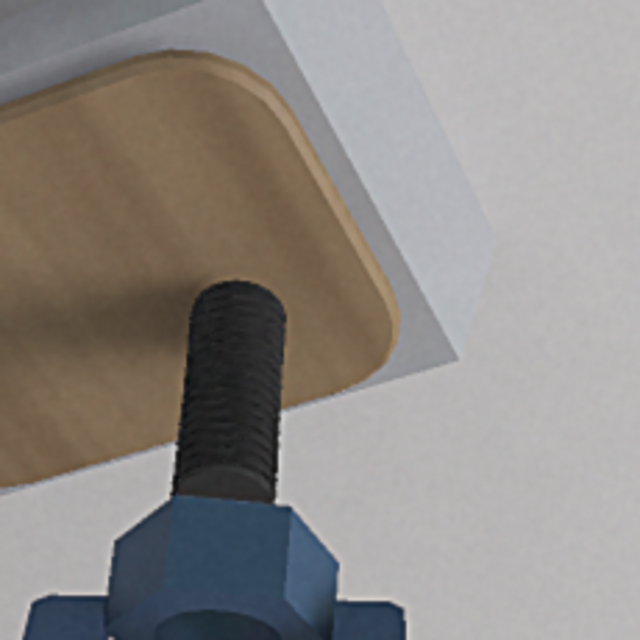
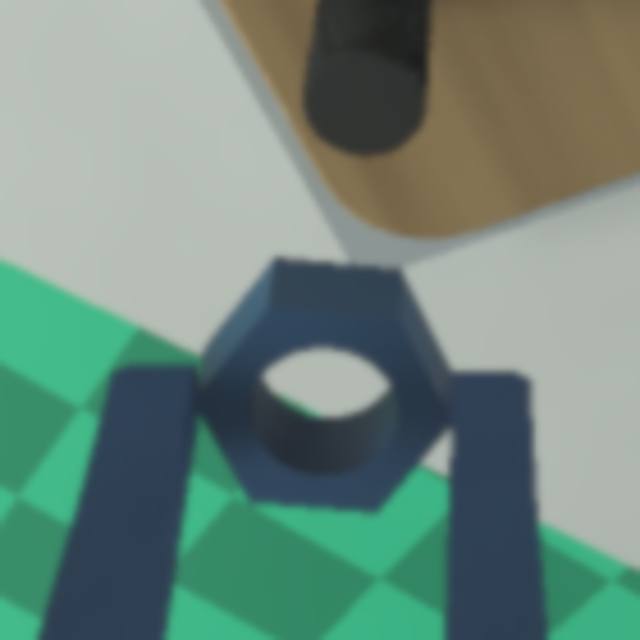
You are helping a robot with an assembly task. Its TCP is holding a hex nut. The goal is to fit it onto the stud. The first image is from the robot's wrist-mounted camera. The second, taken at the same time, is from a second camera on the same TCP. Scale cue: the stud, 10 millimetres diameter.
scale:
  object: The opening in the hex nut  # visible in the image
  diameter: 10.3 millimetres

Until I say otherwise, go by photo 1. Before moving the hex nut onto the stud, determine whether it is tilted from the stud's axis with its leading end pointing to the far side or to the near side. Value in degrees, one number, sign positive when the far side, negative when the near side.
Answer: -9
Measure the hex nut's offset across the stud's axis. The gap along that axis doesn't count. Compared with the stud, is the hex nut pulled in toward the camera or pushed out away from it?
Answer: Pulled in
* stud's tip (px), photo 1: [223, 502]
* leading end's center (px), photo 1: [227, 548]
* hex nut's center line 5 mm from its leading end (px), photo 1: [222, 602]
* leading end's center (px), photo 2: [328, 356]
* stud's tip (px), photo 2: [363, 106]
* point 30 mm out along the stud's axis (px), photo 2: [337, 339]
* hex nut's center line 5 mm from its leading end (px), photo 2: [325, 389]
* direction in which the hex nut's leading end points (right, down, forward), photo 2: [-0.07, -0.42, 0.91]
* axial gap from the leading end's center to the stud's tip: 15.7 mm
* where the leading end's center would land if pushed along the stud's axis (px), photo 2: [342, 237]
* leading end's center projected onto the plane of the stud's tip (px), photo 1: [238, 411]
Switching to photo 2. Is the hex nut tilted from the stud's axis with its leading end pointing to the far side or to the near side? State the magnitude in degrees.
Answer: far side, 9°
